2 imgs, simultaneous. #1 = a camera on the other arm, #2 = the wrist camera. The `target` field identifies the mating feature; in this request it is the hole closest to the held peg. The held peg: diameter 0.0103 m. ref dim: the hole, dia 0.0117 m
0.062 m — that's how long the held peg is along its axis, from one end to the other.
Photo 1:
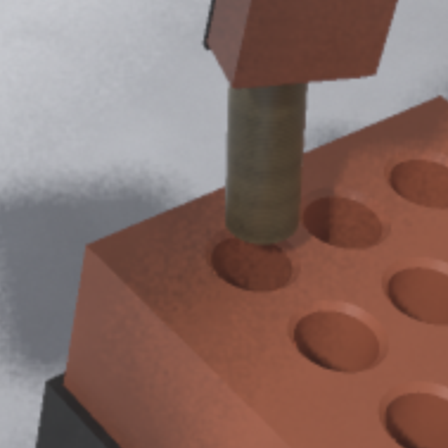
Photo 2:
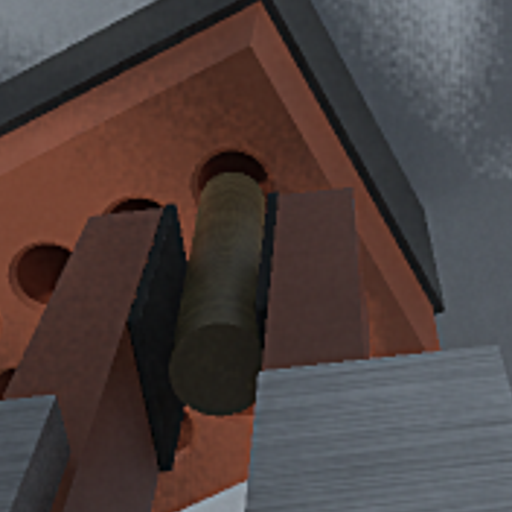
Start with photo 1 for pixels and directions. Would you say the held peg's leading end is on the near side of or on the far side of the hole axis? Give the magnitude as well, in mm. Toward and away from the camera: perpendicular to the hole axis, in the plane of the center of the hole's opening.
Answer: Far side, 0.4 mm
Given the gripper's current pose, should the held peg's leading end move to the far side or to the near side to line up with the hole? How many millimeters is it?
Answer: Near side, 0.4 mm
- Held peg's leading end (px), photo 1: (261, 220)
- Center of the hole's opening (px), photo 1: (253, 258)
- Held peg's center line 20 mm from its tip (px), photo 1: (267, 103)
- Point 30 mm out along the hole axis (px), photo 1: (295, 90)
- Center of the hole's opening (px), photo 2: (233, 186)
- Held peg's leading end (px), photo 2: (232, 203)
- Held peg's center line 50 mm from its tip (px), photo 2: (223, 325)
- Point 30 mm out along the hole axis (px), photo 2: (216, 272)
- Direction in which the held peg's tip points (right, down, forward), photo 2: [-0.11, -0.25, 0.96]
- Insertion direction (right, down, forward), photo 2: [-0.05, -0.39, 0.92]
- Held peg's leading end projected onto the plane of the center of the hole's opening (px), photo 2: (235, 186)
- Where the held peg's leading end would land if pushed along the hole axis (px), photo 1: (252, 256)
